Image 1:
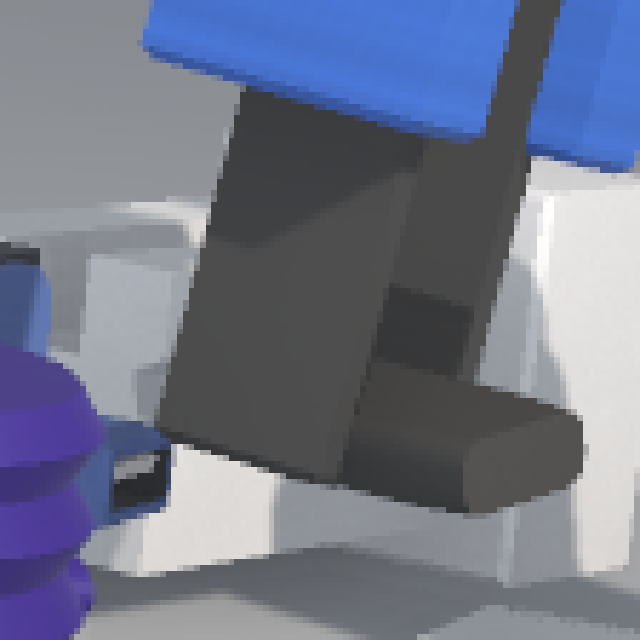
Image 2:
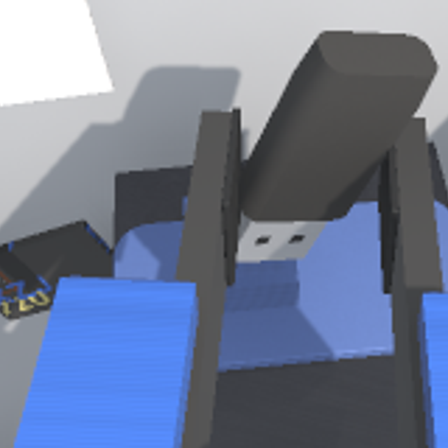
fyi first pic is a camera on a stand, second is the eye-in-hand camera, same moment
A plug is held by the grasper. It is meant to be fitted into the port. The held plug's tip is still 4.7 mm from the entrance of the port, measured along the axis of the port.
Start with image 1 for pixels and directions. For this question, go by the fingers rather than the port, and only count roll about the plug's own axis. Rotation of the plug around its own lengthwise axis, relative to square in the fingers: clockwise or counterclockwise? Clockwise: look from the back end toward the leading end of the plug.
counterclockwise
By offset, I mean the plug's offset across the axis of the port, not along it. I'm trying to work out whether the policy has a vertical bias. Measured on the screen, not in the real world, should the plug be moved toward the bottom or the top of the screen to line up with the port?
Bottom
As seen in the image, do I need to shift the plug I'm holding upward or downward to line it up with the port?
downward
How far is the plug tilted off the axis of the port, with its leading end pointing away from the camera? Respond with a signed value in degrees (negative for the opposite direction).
21.8
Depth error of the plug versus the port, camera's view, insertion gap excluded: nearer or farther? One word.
nearer
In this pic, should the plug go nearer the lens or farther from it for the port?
Farther
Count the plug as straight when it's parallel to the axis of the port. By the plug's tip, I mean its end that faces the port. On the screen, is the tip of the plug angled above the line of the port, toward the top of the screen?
Yes
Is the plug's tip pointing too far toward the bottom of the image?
No
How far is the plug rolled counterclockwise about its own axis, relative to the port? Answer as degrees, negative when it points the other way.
10.4
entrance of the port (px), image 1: [140, 479]
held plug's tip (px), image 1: [182, 379]
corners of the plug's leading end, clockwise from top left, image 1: [132, 368], [229, 340], [230, 389], [134, 418]
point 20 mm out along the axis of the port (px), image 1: [344, 517]
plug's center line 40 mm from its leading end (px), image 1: [509, 459]
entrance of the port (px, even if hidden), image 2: [231, 210]
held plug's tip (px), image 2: [262, 247]
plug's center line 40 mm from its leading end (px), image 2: [372, 63]
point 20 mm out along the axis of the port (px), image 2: [221, 127]
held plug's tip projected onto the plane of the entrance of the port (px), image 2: [264, 265]
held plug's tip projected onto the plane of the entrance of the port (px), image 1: [134, 370]
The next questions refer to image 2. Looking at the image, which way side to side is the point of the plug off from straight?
Left
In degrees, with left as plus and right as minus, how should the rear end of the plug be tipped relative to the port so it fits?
+21.8°
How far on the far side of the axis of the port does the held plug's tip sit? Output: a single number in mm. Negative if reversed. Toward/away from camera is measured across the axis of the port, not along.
-10.5
